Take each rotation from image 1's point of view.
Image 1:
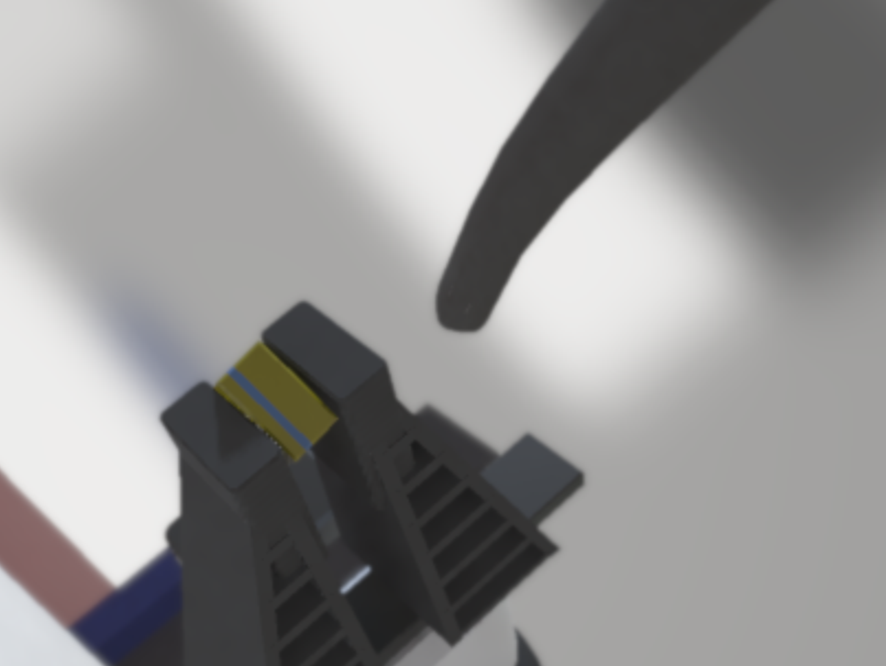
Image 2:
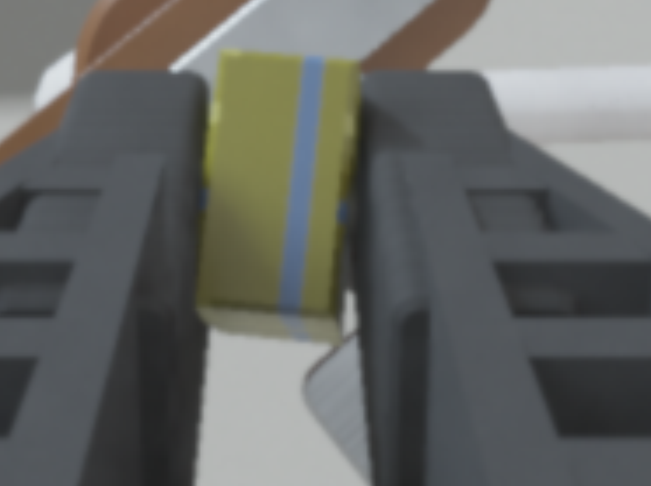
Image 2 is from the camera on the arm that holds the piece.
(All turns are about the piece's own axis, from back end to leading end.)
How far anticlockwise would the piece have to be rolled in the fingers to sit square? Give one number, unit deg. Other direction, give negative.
-6

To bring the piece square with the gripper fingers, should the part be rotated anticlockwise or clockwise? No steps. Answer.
clockwise

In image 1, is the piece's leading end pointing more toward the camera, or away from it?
toward

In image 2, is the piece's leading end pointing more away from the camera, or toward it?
away
